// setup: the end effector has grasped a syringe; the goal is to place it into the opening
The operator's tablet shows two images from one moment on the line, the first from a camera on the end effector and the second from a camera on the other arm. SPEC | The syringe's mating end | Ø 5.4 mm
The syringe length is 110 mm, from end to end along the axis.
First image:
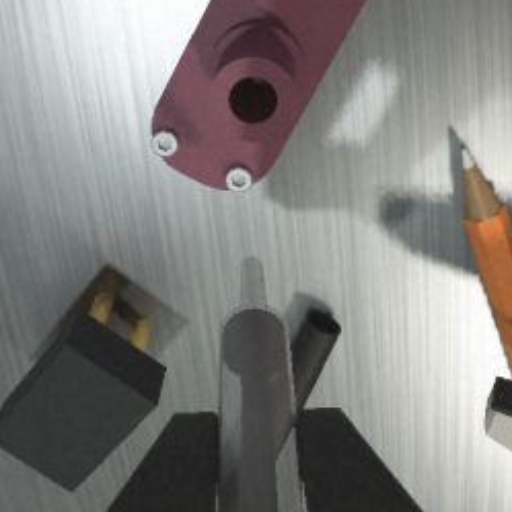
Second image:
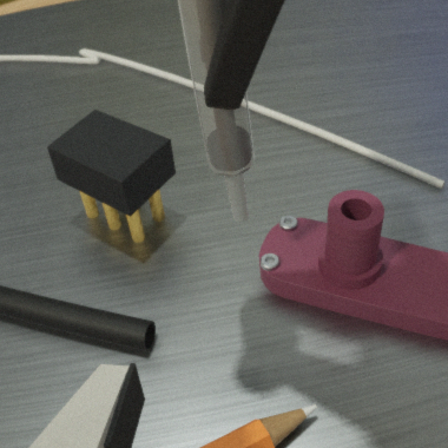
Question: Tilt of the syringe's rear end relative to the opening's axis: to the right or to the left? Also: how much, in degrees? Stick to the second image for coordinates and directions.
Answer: left, 3°
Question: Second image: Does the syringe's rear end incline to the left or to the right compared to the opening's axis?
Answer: left
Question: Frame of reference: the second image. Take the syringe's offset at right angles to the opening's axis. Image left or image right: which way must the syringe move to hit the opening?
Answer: Image right
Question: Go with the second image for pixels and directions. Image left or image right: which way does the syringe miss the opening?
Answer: Image left
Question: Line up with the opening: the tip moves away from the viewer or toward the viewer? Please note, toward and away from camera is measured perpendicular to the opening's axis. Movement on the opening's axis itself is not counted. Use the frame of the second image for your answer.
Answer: away
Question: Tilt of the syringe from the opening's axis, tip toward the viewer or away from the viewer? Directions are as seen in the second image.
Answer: away
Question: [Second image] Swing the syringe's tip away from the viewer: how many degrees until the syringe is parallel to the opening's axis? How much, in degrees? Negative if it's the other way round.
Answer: -4
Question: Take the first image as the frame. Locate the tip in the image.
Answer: (251, 265)
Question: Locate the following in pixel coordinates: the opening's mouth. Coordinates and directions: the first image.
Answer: (252, 100)
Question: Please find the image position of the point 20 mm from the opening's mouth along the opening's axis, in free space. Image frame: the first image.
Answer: (248, 134)
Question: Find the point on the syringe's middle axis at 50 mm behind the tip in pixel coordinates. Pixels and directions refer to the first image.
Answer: (257, 430)
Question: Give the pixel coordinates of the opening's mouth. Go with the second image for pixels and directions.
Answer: (356, 209)
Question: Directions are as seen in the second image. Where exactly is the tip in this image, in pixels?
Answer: (241, 216)
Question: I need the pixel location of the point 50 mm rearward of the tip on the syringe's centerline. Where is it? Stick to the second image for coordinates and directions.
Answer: (218, 75)
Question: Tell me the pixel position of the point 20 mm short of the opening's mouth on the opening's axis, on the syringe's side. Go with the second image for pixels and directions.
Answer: (362, 157)
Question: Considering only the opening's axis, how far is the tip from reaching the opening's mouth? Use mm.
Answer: 1.7 mm
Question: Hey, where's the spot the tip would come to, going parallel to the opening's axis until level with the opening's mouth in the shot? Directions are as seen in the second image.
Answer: (241, 220)
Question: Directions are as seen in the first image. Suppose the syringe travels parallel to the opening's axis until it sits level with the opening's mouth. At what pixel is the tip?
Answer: (252, 261)
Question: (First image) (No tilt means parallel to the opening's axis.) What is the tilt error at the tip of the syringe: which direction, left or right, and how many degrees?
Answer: Left, 4°
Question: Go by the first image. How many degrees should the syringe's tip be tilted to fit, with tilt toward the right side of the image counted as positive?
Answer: 4°
